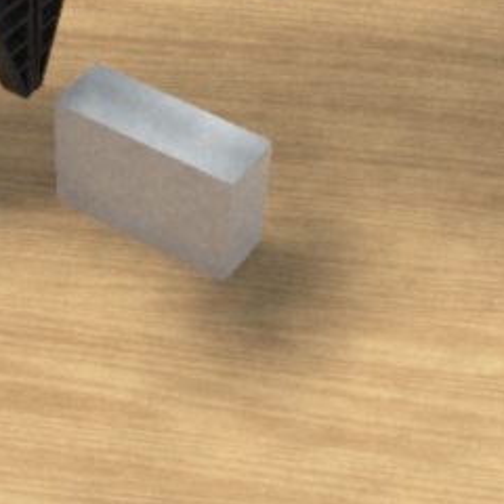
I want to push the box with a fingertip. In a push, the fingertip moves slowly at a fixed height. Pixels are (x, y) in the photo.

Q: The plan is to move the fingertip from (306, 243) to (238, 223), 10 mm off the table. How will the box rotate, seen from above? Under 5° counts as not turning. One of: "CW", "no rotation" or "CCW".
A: no rotation
